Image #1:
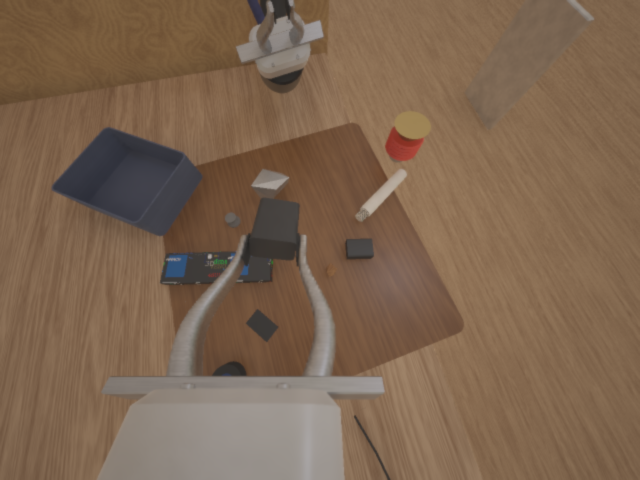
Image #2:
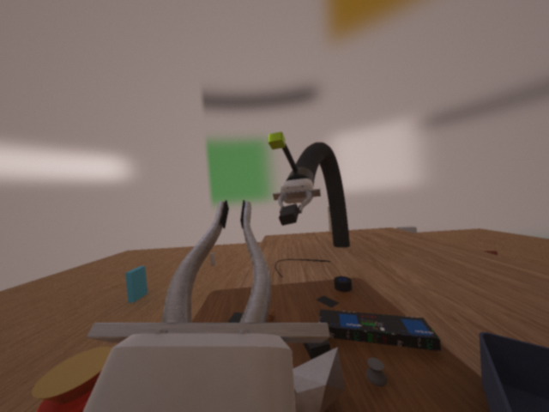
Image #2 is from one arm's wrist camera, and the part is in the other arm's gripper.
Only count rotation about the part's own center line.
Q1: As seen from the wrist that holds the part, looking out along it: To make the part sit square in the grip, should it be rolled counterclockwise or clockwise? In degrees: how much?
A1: counterclockwise, 10.8 degrees
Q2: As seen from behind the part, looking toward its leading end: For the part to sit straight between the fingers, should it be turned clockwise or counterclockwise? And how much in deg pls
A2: counterclockwise, 10.8 degrees
